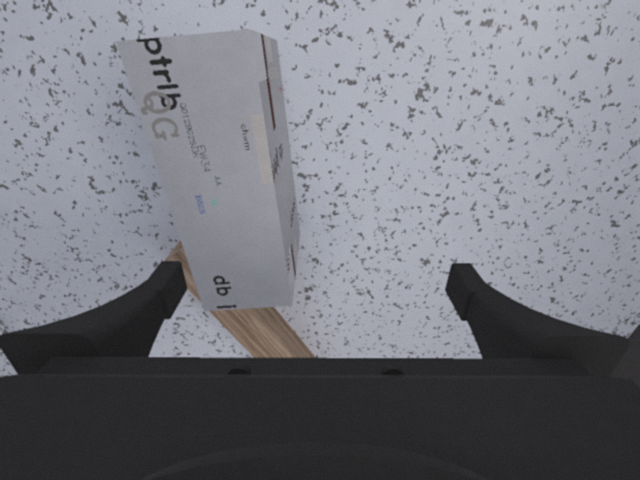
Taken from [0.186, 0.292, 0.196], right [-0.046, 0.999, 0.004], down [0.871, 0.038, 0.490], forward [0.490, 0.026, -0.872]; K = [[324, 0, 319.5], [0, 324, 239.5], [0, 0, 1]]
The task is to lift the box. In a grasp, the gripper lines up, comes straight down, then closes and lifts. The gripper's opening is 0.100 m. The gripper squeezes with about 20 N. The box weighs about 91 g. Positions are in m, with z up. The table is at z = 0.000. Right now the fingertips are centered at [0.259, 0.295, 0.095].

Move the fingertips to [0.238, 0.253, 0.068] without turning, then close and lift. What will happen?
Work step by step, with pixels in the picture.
Open fingertips: [98, 195] and [338, 197]
Their height above the table: 0.068 m
Way in: clear.
The fingers overlap it by 0.006 m from their tips.
Width at the pads: 0.044 m
Once gripped, the pads press on it about 5° from head-on.
Weight: about 91 g
Center of mass: [241, 172], 0.002 m horizontally from the middle of where it's gripped
The pads can hold that.
Answer: It's held firmly, and lifts cleanly.
